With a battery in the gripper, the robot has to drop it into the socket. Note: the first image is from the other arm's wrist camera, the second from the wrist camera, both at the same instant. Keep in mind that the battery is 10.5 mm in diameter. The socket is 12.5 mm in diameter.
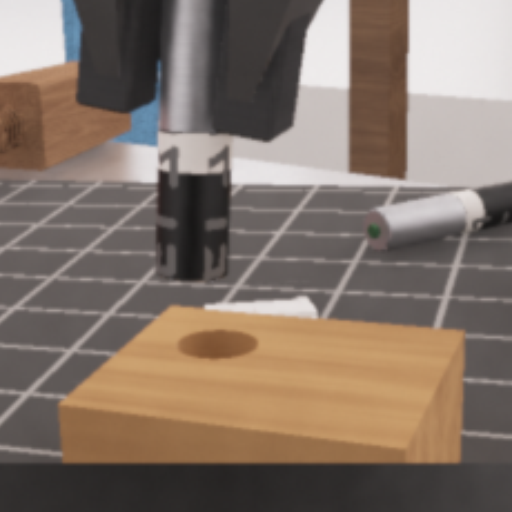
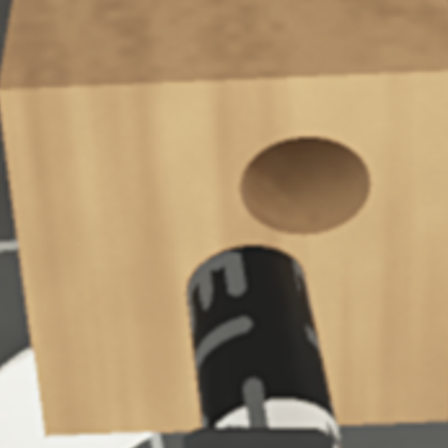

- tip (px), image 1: (191, 274)
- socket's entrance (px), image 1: (217, 344)
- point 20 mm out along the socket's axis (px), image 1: (212, 216)
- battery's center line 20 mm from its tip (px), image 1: (195, 136)
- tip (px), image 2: (245, 284)
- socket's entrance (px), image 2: (305, 186)
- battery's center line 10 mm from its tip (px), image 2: (261, 382)
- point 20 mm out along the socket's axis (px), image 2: (324, 359)
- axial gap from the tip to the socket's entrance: 12.9 mm
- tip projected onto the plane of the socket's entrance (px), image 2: (239, 178)
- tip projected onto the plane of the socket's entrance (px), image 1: (194, 357)

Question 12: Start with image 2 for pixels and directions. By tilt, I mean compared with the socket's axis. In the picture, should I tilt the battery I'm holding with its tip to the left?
No

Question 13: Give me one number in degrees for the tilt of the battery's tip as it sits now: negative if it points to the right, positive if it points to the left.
+5°

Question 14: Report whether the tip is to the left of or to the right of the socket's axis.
left

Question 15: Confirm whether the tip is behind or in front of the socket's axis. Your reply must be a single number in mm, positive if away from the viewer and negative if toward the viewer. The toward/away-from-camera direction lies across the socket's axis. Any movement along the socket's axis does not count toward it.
-1.6

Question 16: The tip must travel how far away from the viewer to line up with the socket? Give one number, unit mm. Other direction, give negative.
1.6
